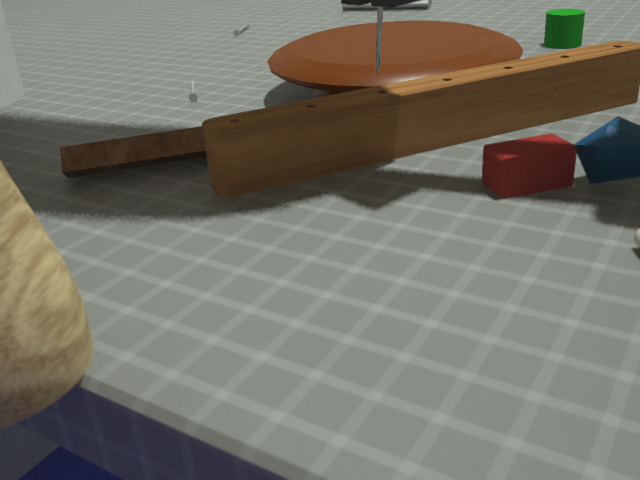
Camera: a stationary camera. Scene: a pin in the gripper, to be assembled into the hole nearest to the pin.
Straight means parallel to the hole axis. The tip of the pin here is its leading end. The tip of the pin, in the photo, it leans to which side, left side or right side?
left

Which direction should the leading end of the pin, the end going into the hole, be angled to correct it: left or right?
right

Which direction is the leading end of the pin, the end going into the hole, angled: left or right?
left

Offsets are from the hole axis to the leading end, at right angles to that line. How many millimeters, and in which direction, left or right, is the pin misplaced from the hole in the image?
1.4 mm, left
